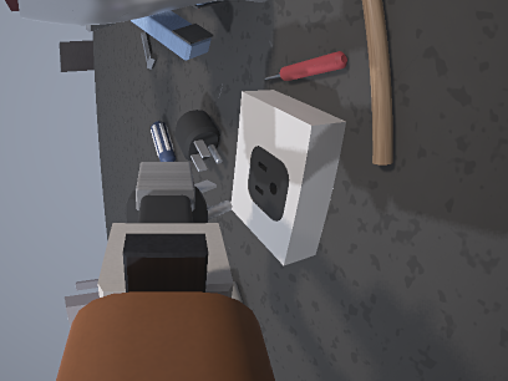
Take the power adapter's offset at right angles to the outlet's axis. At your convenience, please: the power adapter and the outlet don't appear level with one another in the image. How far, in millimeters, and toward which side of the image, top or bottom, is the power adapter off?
Toward the bottom, 3.7 mm
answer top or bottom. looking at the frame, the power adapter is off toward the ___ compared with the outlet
bottom
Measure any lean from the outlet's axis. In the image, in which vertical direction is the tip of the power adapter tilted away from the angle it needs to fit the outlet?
Up
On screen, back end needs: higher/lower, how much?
Higher, 10°
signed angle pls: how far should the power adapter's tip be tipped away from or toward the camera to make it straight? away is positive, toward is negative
-13°
